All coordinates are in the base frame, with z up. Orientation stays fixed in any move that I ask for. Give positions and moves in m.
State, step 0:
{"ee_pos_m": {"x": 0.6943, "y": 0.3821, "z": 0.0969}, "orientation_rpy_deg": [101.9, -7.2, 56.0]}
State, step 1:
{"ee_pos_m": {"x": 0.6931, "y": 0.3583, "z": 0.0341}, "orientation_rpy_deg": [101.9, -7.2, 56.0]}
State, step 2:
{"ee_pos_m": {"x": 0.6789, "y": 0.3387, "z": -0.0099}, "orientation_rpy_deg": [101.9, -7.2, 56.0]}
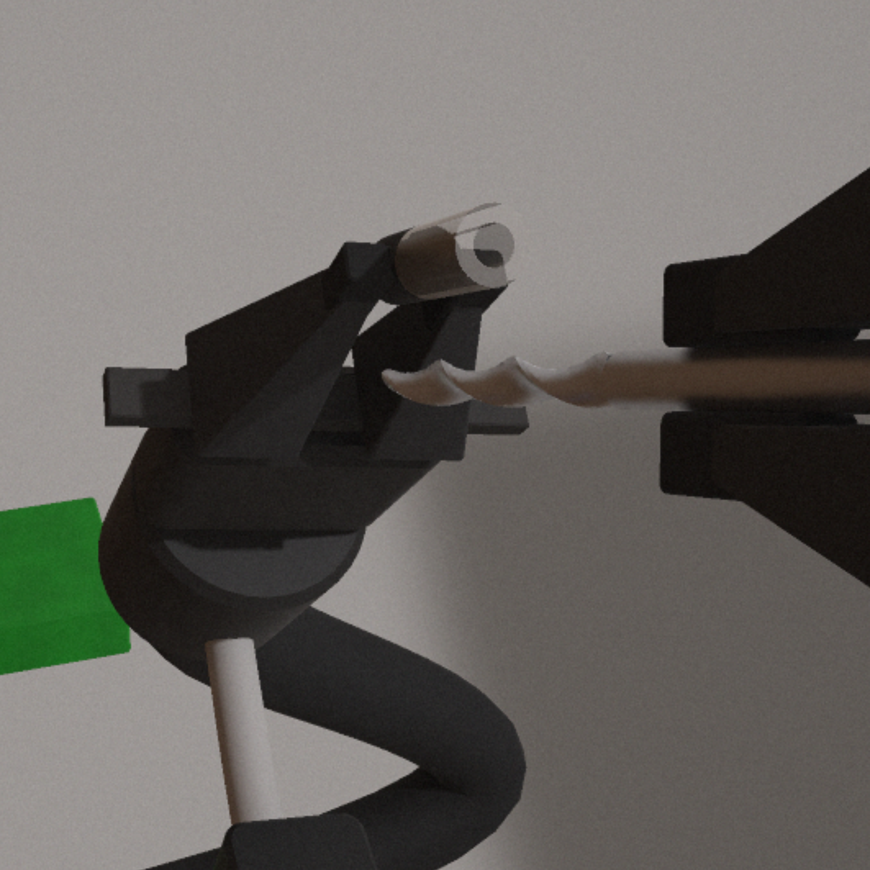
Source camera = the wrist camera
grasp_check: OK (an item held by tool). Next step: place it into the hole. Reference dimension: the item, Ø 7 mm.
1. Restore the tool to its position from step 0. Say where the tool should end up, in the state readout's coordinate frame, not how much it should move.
{"x": 0.6943, "y": 0.3821, "z": 0.0969}
